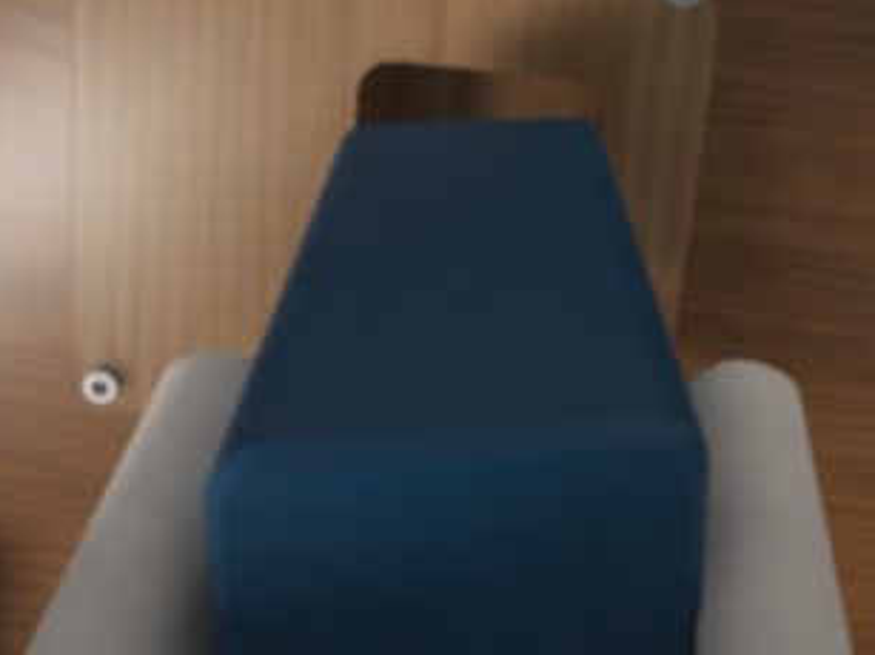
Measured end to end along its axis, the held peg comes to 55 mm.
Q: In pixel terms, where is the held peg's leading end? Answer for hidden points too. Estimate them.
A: (474, 235)

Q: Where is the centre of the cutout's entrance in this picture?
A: (473, 187)

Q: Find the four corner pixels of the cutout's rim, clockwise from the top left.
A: (359, 56), (608, 84), (581, 311), (344, 285)

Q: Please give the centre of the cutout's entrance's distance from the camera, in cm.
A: 12.8 cm

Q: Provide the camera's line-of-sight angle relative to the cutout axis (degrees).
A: 25°

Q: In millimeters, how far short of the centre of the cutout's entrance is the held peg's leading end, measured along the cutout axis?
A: 14 mm

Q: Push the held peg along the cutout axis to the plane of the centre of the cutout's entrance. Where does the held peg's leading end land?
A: (489, 188)

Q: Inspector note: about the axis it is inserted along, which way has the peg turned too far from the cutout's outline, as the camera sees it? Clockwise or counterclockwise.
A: counterclockwise

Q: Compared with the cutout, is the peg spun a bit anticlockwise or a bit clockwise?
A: anticlockwise

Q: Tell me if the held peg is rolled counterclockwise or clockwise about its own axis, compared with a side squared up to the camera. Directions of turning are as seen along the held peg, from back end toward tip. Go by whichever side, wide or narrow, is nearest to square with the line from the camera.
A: counterclockwise

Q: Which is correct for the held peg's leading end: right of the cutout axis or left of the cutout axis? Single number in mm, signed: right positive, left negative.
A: 2

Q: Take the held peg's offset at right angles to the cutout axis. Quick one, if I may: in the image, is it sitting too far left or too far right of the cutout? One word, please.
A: right
